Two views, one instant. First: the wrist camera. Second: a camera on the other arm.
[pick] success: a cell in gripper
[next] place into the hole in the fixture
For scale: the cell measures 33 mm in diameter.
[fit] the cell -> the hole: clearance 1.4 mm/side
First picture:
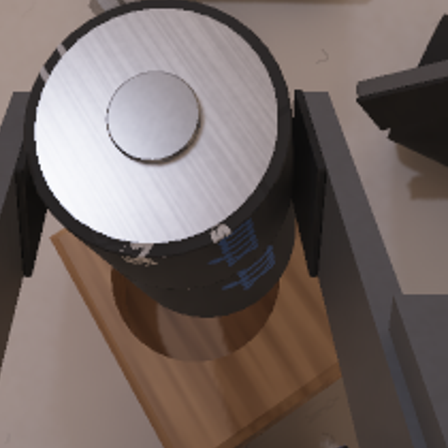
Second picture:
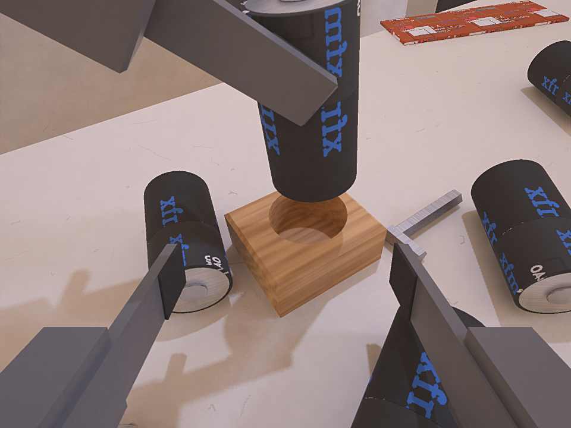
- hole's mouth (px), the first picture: [194, 271]
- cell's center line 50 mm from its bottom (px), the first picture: [167, 145]

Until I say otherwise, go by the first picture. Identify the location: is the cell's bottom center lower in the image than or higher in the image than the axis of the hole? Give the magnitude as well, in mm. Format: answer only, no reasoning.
higher, 2.8 mm

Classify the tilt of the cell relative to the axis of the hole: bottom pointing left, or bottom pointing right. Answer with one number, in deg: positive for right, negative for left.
3
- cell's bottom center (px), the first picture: [206, 224]
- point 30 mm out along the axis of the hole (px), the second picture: [306, 161]

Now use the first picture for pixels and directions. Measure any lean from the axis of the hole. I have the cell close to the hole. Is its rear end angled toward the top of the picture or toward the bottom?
Bottom

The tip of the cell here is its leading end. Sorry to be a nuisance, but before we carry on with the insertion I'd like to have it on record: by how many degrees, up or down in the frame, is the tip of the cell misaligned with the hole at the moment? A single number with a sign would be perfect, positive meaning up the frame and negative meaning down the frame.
+3°
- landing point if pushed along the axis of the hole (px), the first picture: [213, 257]
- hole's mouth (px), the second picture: [307, 213]

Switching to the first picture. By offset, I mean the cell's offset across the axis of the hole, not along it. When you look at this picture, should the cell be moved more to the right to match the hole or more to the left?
left

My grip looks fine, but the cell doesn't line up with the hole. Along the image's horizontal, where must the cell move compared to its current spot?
To the left of it.
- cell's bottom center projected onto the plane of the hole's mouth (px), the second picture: [314, 219]
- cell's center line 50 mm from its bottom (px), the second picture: [302, 39]
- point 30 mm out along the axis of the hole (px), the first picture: [183, 234]
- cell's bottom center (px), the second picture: [313, 174]

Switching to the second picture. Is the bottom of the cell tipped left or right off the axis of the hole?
right

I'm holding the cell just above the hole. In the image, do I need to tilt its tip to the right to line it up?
No

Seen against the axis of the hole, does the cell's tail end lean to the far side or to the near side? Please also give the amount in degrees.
far side, 2°

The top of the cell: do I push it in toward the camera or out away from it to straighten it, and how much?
In toward the camera, 2 degrees
